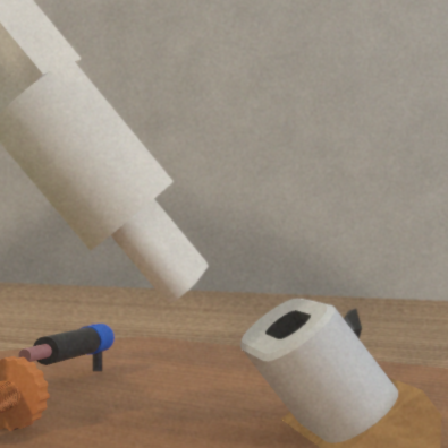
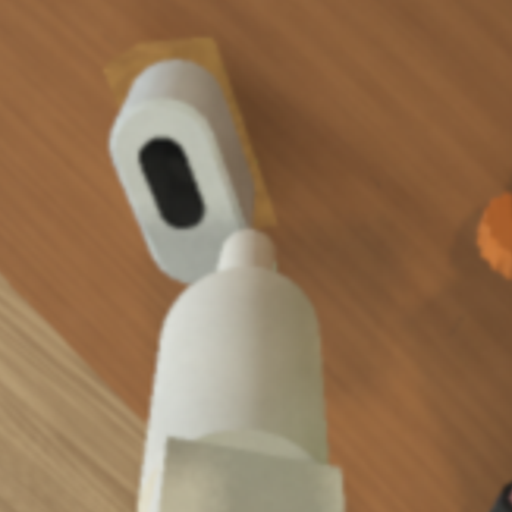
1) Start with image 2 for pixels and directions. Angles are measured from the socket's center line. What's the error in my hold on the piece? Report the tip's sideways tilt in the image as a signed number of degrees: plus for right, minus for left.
-2°
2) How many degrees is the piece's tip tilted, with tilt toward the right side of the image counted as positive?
-2°
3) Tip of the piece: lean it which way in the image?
Right
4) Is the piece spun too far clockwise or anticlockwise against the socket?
clockwise
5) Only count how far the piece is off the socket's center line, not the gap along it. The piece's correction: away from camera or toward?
Toward the camera.
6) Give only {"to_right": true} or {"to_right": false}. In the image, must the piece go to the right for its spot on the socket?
{"to_right": false}
